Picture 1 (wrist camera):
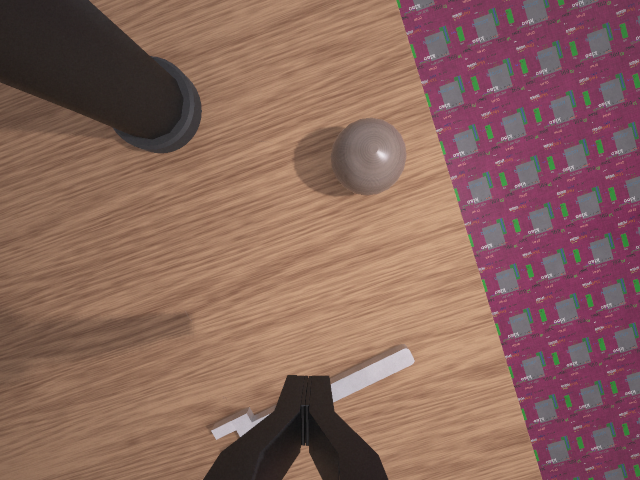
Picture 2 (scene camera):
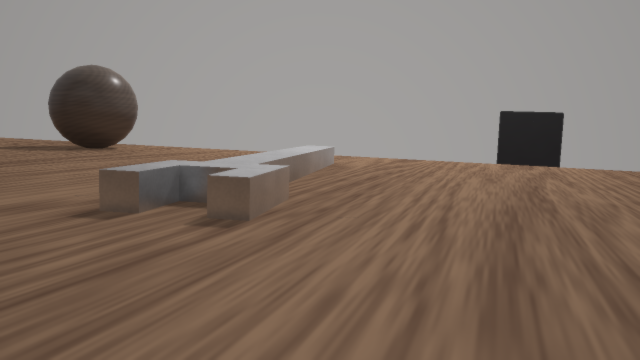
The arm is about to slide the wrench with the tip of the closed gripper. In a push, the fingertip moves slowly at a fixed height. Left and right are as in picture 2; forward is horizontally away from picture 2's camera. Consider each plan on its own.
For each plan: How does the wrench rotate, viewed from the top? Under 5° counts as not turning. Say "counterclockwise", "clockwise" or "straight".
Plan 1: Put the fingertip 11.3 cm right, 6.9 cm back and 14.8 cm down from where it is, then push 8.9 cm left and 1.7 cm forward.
counterclockwise
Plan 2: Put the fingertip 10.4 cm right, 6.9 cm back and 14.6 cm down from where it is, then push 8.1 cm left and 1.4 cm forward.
counterclockwise
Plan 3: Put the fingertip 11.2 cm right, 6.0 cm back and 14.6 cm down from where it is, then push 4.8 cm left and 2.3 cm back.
straight
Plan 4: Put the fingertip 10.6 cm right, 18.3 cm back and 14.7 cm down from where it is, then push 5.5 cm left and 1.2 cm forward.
clockwise
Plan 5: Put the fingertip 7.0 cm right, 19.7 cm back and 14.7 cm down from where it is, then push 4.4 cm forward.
straight
